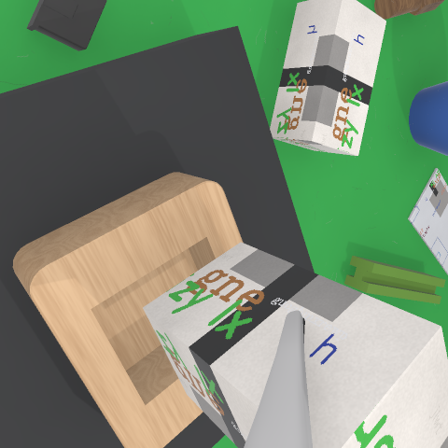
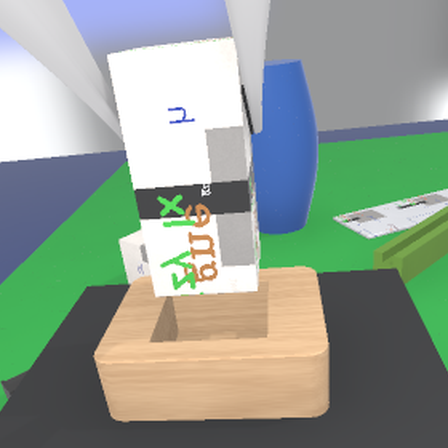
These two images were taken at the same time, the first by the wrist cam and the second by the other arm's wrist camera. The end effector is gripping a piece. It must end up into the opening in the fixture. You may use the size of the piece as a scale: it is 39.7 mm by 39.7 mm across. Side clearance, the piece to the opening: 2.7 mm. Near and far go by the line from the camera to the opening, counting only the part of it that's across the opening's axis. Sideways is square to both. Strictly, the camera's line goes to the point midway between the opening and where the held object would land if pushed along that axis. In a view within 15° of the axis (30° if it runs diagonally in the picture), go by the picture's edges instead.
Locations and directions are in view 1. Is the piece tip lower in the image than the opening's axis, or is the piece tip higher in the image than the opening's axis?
higher

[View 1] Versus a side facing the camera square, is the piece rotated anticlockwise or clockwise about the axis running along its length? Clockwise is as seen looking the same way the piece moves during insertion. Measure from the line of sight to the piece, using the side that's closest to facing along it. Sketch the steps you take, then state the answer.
Across its tip, its midline runs from [165, 352] to [256, 284]
Square to the camera, that would run from [178, 366] to [246, 269]
So it's rolled about 24° clockwise
Answer: clockwise

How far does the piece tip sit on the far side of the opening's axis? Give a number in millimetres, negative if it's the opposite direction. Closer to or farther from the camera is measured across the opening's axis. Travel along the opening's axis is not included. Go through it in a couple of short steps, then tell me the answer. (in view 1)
View 1: tip at [214, 316], opening at [176, 318]
View 2: tip at [211, 271], opening at [213, 309]
Let g be the gap along the axis, d the offset away from view 1's camera, and s the offset downward in view 1
s ≈ -8.2 mm
In view 1 it looks 9.8 mm out along the axis: 0.57 g + 0.82 d + 0.03 s = 9.8
In view 2 it looks 15.7 mm out along the axis: 0.87 g + 0.1 d - 0.49 s = 15.7
Solving: g = 13.1 mm, d = 3.2 mm
Answer: 3.2
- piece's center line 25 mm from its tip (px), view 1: [253, 343]
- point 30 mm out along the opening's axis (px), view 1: [218, 351]
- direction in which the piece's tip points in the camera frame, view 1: [-0.68, -0.11, 0.72]
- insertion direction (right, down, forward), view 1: [-0.68, -0.11, 0.72]
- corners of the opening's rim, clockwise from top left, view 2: [170, 286], [268, 281], [267, 337], [149, 342]
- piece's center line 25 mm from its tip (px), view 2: [203, 214]
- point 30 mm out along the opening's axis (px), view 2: [204, 242]
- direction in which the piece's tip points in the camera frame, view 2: [0.11, 0.87, 0.47]
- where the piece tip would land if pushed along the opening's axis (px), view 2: [215, 299]
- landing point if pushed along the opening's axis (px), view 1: [196, 303]
